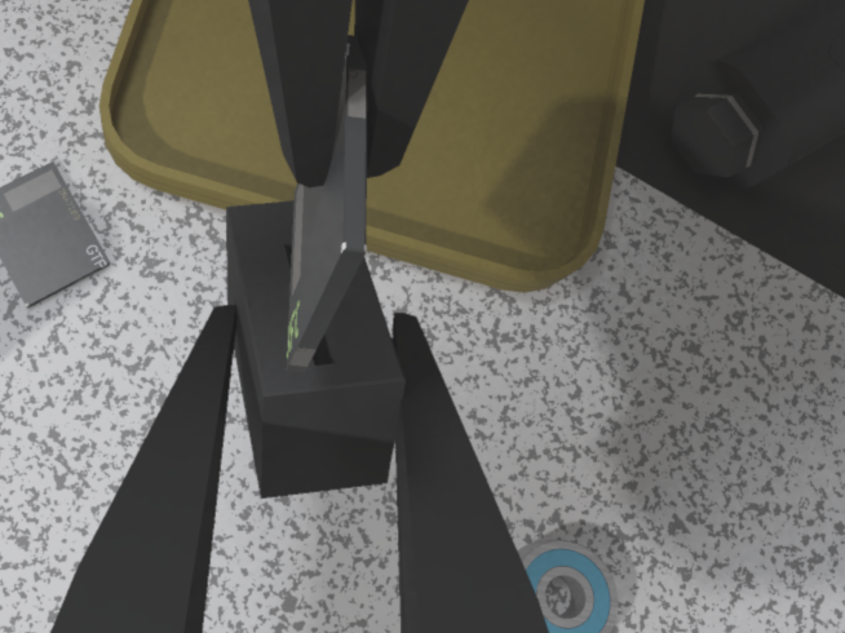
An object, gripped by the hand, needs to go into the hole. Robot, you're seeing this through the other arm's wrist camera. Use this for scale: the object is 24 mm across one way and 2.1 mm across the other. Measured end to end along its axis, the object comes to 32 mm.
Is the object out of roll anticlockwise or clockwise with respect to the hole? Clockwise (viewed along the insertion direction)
Clockwise
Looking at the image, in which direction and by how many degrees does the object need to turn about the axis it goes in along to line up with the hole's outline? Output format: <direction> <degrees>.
counterclockwise 11
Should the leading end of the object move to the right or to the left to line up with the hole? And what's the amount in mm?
1.4 mm right
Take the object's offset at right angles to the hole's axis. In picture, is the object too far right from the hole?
No
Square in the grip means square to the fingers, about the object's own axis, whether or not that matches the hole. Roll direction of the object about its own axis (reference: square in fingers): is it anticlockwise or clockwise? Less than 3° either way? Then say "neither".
Clockwise
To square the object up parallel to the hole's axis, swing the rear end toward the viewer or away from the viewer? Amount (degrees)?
19° away
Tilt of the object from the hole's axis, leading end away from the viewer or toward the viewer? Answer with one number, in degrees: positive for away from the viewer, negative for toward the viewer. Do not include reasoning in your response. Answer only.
19
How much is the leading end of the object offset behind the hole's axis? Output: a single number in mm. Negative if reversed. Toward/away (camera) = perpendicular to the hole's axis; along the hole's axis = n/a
-17.5
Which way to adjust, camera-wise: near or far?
Far.
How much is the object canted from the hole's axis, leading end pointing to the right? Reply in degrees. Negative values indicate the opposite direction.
-8
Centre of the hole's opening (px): [308, 300]
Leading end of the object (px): [298, 278]
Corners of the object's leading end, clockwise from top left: [294, 192], [310, 194], [303, 373], [286, 371]
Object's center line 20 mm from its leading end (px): [331, 198]
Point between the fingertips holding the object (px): [339, 172]
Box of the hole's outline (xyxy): [284, 242, 335, 365]
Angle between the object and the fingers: 23°
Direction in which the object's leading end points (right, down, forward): [-0.11, 0.45, 0.89]
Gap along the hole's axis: 22.3 mm
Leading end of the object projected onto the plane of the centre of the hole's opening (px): [292, 392]
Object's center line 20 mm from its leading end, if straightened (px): [306, 149]
